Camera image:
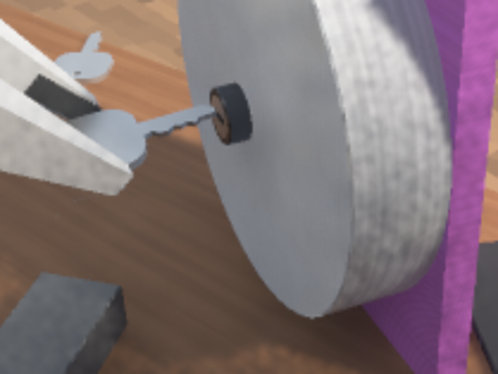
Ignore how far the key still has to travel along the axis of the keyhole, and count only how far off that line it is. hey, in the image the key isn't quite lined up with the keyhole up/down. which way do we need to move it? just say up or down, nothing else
down

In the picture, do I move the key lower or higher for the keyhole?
Move it lower in the picture.

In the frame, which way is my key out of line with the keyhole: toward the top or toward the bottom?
top

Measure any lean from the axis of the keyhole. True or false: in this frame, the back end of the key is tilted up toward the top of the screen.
False
